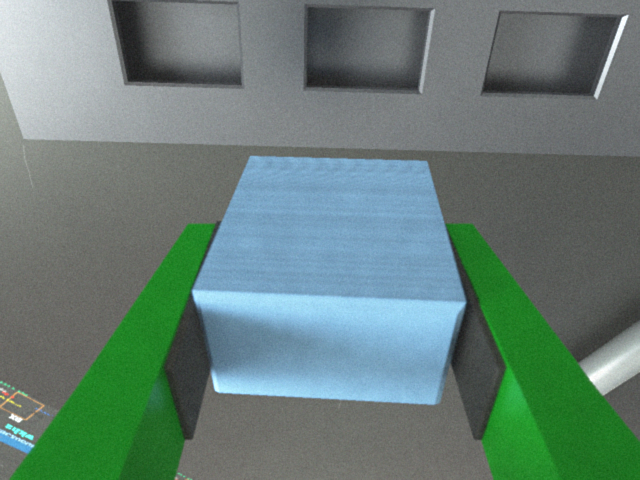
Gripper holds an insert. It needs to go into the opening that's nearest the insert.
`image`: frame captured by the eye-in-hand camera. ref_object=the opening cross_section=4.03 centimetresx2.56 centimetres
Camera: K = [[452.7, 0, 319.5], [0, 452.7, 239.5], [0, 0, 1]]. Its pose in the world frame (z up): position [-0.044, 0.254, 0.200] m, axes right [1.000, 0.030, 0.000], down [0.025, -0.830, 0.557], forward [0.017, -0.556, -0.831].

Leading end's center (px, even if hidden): (336, 201)
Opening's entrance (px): (366, 51)
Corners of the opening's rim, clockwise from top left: (307, 7), (431, 11), (419, 91), (306, 88)
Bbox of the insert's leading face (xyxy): [257, 158, 419, 240]
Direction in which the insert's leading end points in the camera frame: [0.07, -0.59, 0.80]
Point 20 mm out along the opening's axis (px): (371, 65)

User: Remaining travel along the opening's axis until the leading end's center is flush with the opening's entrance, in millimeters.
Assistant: Can't tell exactly when looking along the axis: probably 70 to 87 mm. A look from the side would help.
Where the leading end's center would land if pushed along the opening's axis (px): (330, 104)

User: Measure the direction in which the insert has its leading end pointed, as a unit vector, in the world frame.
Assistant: [0.06, 0.04, -1.00]

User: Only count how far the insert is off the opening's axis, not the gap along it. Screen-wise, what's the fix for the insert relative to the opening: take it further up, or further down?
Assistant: Take it further up on the screen.

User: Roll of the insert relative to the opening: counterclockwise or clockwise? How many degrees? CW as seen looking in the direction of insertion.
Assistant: 1.7 degrees counterclockwise

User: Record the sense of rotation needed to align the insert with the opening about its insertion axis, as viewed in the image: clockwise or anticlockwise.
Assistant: clockwise

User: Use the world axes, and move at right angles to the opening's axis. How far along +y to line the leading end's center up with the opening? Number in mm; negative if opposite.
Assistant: 18.5

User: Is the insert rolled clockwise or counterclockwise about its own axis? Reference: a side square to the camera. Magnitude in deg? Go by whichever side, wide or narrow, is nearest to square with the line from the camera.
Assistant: 2.2 degrees counterclockwise

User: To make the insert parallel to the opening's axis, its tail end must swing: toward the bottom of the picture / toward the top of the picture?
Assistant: Up

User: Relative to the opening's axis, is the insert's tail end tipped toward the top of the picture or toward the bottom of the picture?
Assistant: Down

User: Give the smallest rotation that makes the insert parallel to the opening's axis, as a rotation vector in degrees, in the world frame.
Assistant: [-3, 4, 0]

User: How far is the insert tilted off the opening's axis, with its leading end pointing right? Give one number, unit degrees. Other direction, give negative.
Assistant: 3.8
